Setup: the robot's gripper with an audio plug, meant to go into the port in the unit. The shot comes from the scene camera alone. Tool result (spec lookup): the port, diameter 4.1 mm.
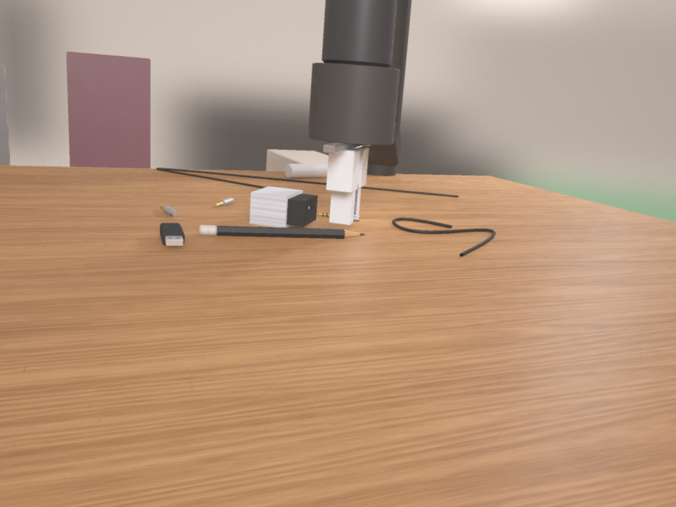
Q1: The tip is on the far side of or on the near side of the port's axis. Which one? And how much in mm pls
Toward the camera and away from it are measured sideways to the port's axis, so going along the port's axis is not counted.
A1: Unclear from this view: somewhere between 5.0 mm to the near side and 8.0 mm to the far side. A closer look or another angle would help.

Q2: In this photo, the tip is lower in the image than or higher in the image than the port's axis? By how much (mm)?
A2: 0.2 mm higher
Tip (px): (318, 214)
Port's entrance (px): (308, 213)
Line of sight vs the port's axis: 73 degrees
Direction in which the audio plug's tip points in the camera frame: [-0.96, -0.14, 0.25]
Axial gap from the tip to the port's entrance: 9.1 mm
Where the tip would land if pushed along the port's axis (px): (308, 212)
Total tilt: 0 degrees
